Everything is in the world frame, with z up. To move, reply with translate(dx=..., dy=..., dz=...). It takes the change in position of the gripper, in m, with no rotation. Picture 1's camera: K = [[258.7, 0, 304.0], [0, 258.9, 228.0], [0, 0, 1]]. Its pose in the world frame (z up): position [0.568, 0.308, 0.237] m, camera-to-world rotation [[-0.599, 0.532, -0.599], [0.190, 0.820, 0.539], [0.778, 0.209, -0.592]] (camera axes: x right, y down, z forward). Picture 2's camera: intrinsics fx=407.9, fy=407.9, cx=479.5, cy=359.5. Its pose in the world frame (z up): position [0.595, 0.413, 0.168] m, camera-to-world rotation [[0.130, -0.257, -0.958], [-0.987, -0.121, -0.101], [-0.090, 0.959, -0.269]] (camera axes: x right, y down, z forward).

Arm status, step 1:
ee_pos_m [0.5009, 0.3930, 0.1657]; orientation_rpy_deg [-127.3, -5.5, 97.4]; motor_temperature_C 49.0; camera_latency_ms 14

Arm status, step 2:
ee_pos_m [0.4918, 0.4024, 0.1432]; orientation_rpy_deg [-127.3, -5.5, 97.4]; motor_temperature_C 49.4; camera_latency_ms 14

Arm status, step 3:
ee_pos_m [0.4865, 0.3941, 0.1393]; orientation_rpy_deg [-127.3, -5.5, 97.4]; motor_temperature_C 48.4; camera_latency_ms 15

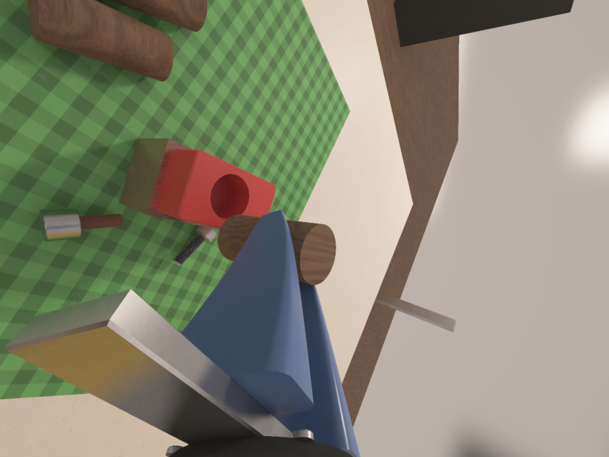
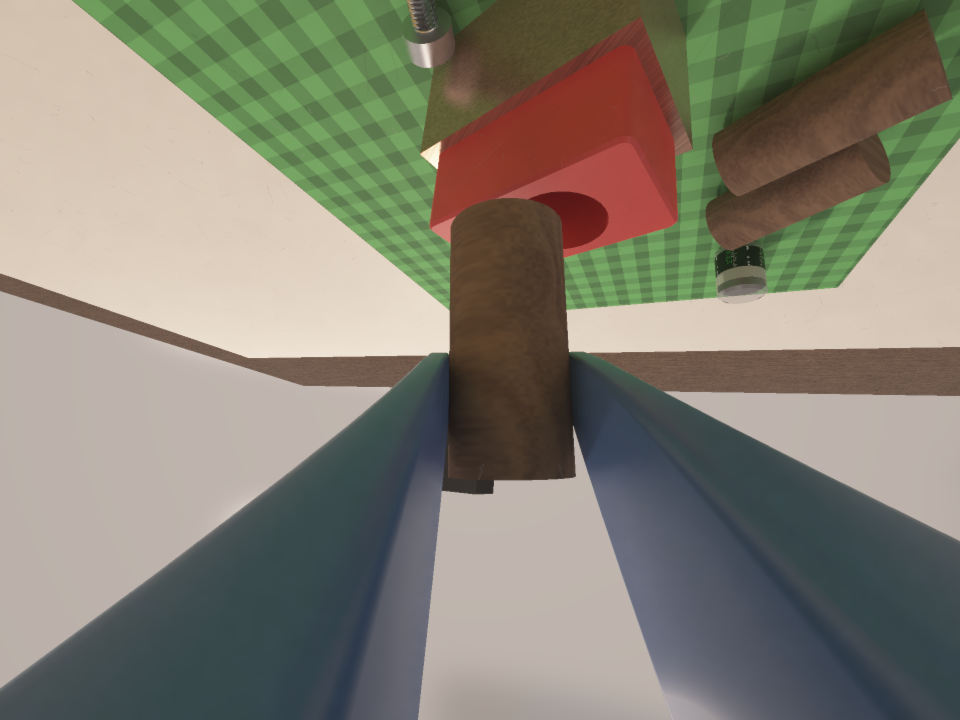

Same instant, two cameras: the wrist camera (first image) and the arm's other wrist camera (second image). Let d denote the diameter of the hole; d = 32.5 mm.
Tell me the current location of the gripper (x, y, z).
[0.4865, 0.3941, 0.1393]

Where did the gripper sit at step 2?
[0.4918, 0.4024, 0.1432]

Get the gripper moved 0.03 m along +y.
translate(dx=0.0000, dy=0.0300, dz=0.0000)

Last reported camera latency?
15 ms

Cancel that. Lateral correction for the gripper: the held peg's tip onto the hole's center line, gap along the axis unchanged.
translate(dx=-0.0158, dy=-0.0201, dz=0.0000)
